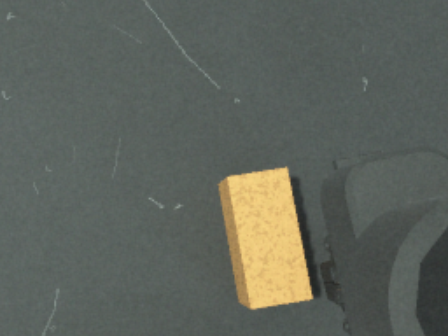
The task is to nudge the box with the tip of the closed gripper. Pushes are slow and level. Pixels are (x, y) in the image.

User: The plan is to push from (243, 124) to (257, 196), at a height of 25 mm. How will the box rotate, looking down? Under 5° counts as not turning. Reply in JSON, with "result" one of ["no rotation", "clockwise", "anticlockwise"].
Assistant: {"result": "no rotation"}
